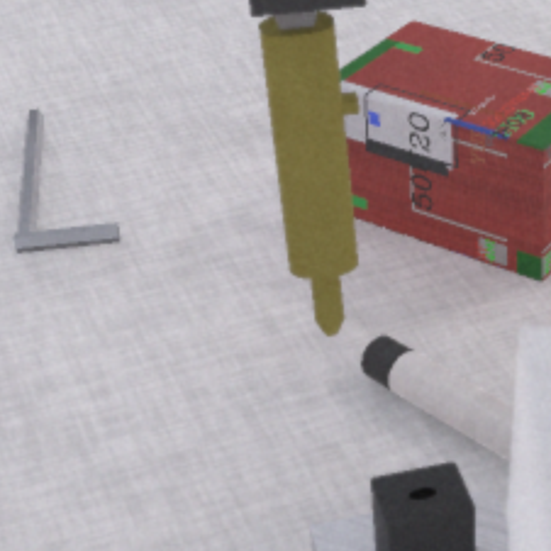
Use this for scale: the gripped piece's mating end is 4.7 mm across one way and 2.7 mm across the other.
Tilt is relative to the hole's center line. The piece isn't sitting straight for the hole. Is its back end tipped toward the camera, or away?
Away
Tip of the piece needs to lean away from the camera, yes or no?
Yes
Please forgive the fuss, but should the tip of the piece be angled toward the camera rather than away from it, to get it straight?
No
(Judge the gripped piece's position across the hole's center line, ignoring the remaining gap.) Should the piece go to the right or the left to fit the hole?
It should go to the right.
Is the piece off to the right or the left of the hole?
It's off to the left.
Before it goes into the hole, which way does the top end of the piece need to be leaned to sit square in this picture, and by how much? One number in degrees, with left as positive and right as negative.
-2°
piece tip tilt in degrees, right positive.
2
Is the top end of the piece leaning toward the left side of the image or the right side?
Left side
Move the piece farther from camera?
No
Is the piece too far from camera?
Yes
